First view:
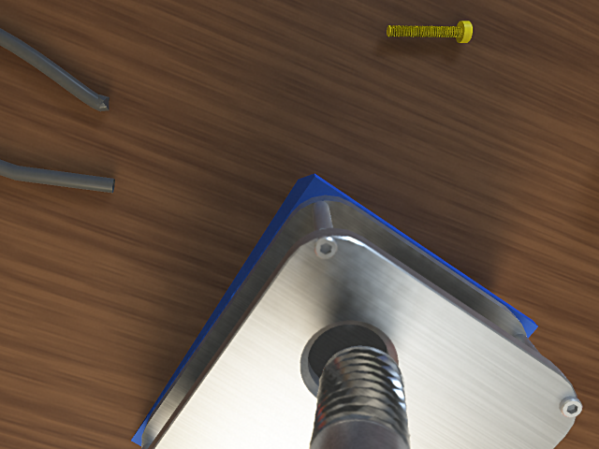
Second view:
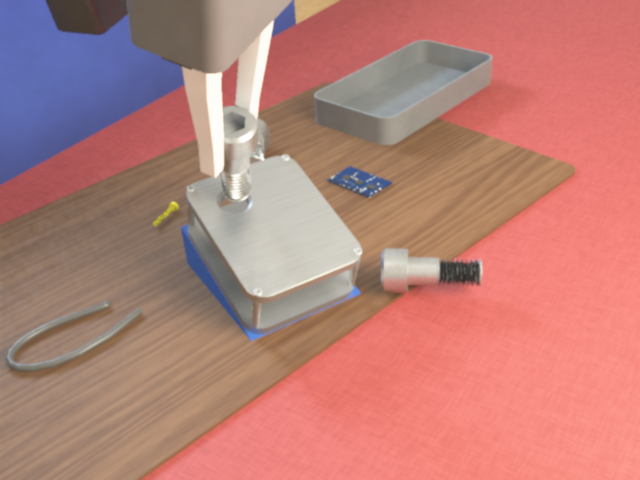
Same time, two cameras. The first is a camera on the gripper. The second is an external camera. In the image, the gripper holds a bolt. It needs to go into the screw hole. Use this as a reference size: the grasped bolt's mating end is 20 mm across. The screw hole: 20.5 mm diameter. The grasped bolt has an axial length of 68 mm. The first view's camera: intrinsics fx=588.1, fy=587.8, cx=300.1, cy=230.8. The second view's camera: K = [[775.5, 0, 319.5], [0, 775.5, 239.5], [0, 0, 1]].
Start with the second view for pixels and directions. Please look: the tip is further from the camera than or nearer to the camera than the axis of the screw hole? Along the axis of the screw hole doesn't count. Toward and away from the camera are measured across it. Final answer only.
Further
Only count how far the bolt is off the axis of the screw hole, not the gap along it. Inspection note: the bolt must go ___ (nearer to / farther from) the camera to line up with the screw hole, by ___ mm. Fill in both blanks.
Nearer to, 2.2 mm
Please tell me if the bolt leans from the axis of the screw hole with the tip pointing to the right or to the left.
Right
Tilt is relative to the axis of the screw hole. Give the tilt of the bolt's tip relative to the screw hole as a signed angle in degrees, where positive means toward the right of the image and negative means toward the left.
+3°
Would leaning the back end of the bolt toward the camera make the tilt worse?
Yes
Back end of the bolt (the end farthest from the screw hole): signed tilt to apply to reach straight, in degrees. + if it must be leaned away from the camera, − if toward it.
6°
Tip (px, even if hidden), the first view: (362, 381)
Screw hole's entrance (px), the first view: (349, 365)
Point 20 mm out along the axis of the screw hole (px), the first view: (356, 412)
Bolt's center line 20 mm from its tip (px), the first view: (360, 433)
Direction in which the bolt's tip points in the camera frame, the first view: [0.12, -0.28, 0.95]
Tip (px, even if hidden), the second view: (236, 191)
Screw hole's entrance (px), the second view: (234, 200)
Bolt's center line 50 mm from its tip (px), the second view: (233, 142)
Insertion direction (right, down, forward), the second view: [-0.10, 0.65, 0.76]
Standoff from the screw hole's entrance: 7.5 mm
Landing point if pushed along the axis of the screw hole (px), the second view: (236, 198)
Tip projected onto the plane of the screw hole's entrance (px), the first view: (359, 365)
